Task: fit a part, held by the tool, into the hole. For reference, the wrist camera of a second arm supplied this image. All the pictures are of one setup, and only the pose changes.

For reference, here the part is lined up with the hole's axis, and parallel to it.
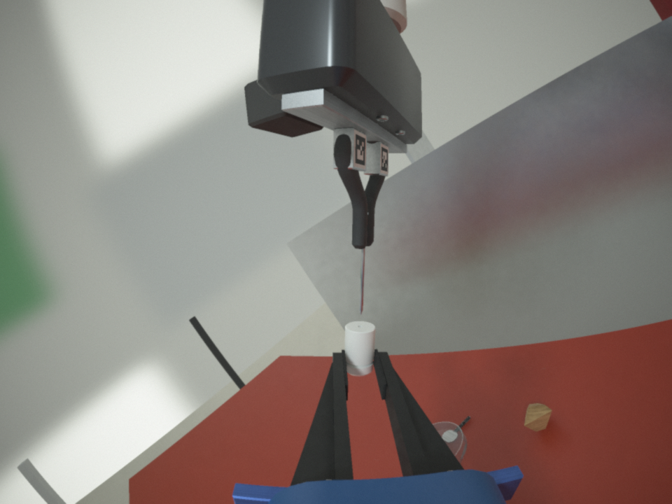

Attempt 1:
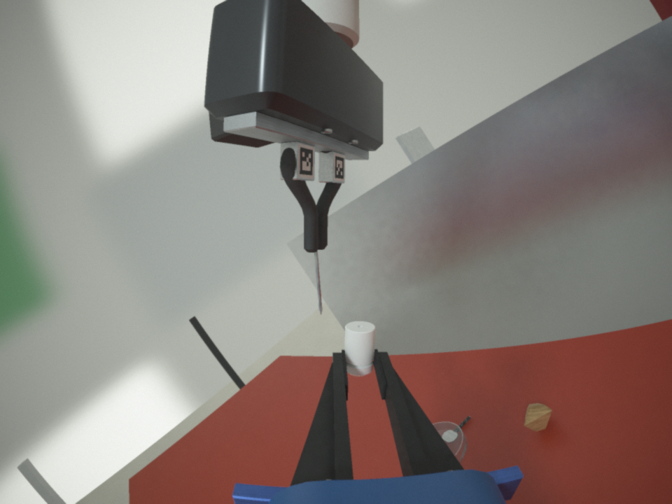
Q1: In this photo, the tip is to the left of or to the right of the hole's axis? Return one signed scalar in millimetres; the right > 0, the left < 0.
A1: -20.7

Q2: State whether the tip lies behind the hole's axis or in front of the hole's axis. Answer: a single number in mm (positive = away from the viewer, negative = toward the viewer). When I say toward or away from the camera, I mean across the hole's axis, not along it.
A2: 9.3

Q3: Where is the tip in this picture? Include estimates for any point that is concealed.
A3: [321, 314]

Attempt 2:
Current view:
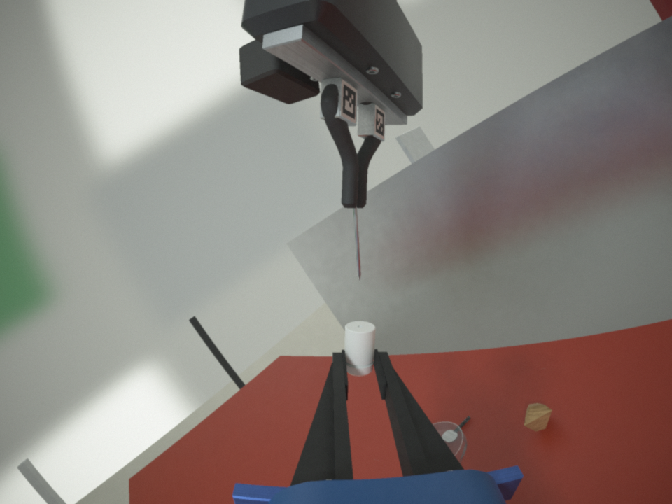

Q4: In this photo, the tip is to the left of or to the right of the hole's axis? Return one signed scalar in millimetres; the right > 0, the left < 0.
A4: -1.3

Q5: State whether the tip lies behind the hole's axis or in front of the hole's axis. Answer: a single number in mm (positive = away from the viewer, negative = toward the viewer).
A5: -3.8

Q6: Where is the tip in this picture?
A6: [359, 280]

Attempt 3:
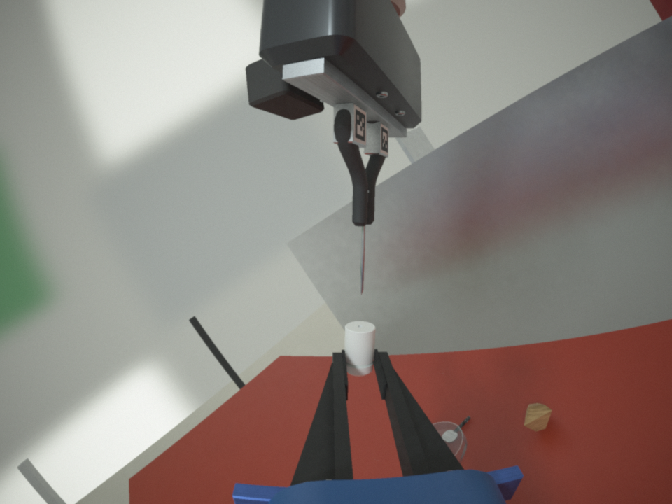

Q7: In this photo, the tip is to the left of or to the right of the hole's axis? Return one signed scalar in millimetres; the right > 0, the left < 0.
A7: -0.1

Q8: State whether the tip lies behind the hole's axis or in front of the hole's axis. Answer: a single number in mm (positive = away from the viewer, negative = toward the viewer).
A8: 0.2

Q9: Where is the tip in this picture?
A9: [361, 294]

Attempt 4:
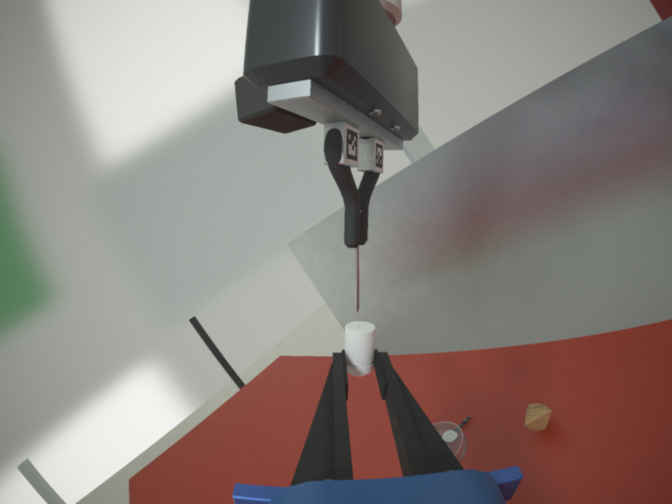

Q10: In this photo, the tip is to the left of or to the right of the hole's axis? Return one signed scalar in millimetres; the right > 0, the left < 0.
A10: -1.8

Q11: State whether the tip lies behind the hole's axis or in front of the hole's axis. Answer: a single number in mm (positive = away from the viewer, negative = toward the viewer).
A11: -1.7

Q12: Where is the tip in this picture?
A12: [357, 313]

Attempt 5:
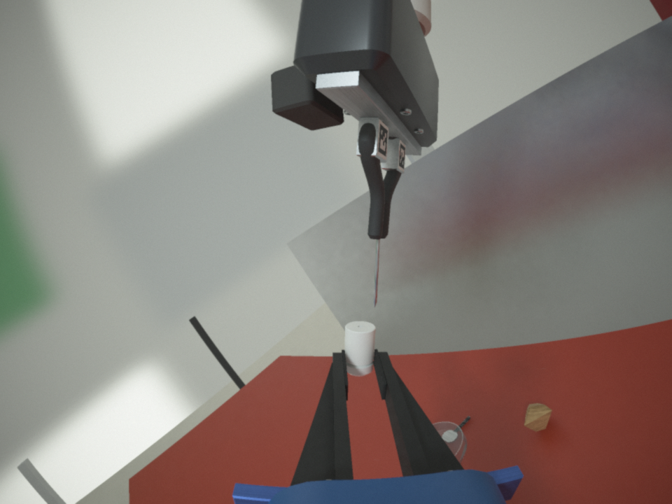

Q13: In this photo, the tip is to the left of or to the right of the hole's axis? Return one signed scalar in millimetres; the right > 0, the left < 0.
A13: 6.8

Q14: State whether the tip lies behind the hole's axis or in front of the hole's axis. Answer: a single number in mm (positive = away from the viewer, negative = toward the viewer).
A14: 1.0

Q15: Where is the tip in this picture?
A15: [374, 307]

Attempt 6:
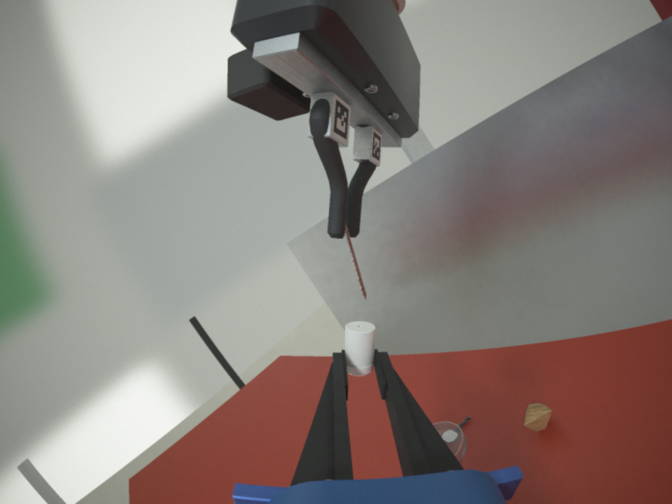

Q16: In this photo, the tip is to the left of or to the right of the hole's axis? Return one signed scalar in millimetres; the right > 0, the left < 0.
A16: 2.2

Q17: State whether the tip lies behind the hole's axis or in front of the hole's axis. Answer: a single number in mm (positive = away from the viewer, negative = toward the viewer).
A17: -4.9

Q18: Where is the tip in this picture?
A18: [366, 299]

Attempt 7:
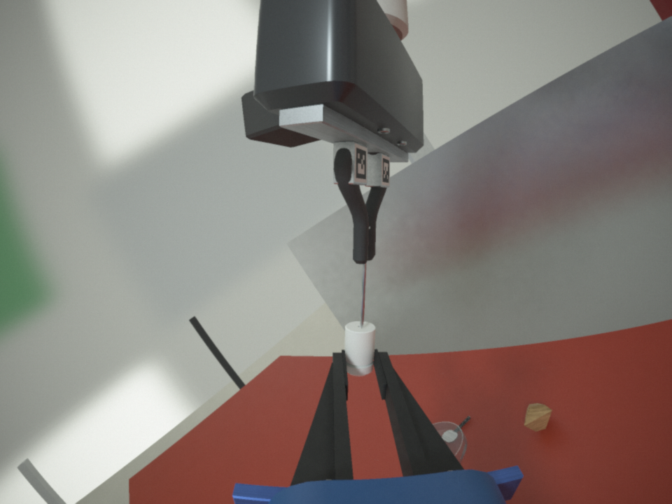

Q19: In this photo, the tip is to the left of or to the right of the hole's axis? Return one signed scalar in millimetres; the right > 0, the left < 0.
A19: 0.6

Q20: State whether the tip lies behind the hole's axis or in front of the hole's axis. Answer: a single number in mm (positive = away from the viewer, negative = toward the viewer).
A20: -3.2

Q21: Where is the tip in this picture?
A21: [361, 328]
